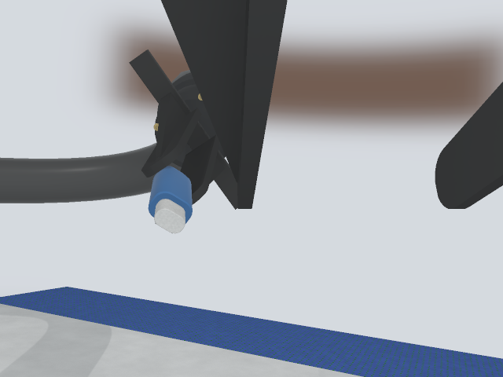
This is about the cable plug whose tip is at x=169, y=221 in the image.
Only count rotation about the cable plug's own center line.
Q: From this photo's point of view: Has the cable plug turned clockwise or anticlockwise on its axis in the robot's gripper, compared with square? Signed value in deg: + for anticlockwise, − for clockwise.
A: 20
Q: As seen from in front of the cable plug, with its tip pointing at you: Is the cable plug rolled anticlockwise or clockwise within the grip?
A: anticlockwise
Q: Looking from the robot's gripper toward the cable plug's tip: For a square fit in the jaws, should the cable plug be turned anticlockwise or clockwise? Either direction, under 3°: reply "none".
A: anticlockwise
